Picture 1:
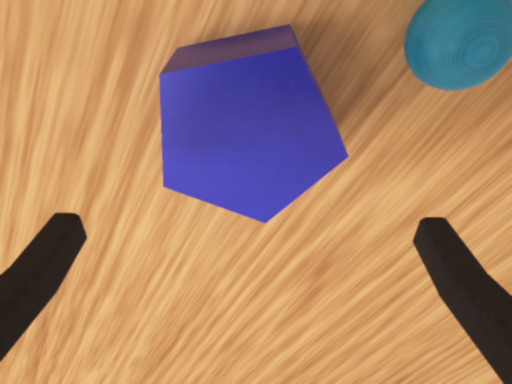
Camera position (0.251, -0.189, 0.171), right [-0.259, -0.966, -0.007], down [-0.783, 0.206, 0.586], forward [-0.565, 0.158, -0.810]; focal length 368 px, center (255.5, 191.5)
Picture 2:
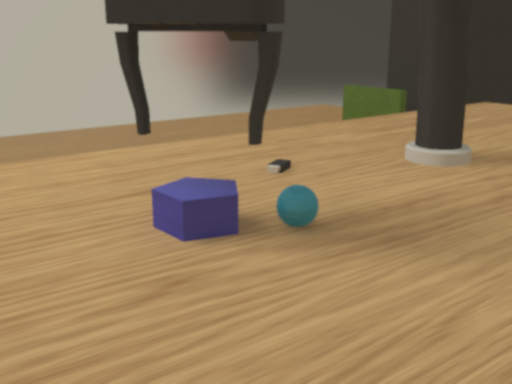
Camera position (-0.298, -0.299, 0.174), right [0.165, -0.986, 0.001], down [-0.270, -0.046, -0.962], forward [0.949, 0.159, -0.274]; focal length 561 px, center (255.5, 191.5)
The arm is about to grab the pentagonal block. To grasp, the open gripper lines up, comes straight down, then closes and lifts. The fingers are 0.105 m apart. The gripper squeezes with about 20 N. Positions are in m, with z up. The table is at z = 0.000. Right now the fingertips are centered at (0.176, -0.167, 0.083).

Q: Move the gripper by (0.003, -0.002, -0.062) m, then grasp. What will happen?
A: It's held firmly, and lifts cleanly.

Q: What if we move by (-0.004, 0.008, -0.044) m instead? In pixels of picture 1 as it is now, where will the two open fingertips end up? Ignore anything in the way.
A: (112, 168) and (360, 171)

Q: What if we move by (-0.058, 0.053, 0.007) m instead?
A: (37, 366) and (292, 369)
